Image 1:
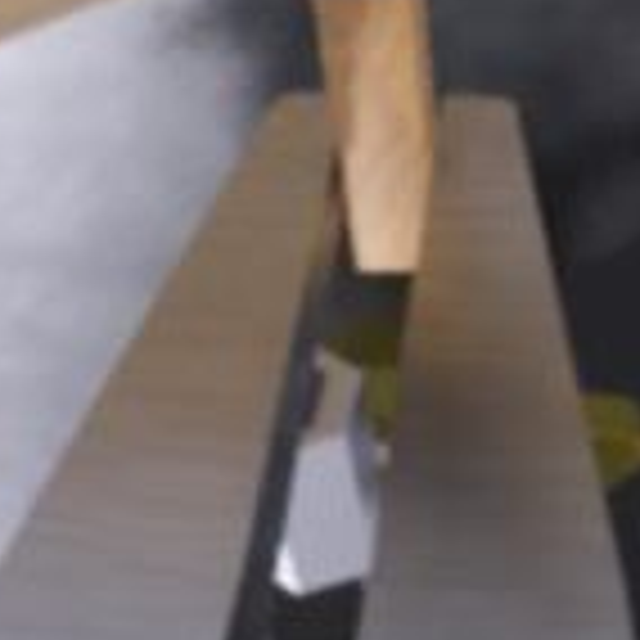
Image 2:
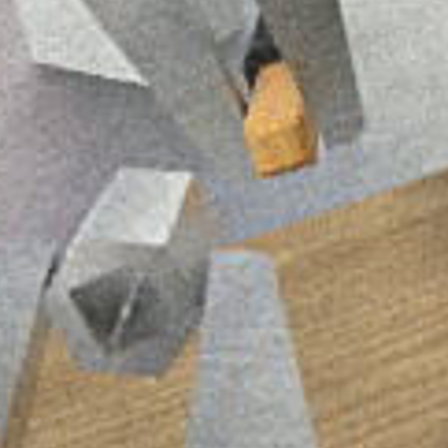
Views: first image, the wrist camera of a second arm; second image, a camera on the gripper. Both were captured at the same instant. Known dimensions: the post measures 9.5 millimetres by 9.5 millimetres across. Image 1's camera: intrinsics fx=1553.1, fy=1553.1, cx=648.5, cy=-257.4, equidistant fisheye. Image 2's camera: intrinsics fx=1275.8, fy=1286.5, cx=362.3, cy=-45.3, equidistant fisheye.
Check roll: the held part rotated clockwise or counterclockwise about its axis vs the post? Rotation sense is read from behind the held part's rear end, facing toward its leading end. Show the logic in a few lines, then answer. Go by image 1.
Across its leading end, its midline runs from (209, 388) to (353, 402)
Matched to the post, that would run from (207, 395) to (354, 394)
So it's rolled about 8° counterclockwise
So: counterclockwise
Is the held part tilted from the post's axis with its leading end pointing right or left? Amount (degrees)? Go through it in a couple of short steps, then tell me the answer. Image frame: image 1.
Leading end at (280, 395)
20 mm back along its center line: (305, 496)
If it were straight, that would be at (306, 494)
The difference has a component of 0.7 px left
At about 7.8 px/mm, that's 0.7 / 7.8 = 0.1 mm
Its rear end leans asin(0.1 / 20) = 0° that way
So: 0 degrees
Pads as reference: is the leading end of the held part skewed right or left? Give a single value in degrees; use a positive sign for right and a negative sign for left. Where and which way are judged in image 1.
0
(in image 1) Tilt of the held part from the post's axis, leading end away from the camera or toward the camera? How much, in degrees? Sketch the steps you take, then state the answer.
Leading end at (280, 395)
20 mm back along its center line: (305, 496)
If it were straight, that would be at (306, 494)
The difference has a component of 1.6 px toward the camera
At about 6.04 px/mm, that's 1.6 / 6.04 = 0.3 mm
Its rear end leans asin(0.3 / 20) = 1° that way, so its leading end points away from the camera
So: away, 1 degree
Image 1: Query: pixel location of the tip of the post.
(404, 250)
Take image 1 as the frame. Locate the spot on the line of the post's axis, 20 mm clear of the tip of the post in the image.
(422, 371)
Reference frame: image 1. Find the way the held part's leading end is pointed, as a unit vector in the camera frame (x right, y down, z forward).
[-0.01, -0.91, -0.42]
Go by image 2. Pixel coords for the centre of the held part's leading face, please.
(155, 229)
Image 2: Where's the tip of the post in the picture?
(279, 148)
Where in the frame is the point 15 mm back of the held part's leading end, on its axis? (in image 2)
(138, 269)
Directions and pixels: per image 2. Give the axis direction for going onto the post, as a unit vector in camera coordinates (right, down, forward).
[-0.01, -0.16, 0.99]
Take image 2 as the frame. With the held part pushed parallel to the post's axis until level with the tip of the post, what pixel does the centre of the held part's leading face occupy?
(176, 175)
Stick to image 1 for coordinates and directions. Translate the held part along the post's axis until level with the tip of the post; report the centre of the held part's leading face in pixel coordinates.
(247, 259)
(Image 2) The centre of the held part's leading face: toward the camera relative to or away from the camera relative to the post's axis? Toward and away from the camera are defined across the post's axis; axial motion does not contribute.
away
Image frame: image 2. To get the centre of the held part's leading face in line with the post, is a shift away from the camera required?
no
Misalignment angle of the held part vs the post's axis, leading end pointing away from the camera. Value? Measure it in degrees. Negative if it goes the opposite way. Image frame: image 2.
1
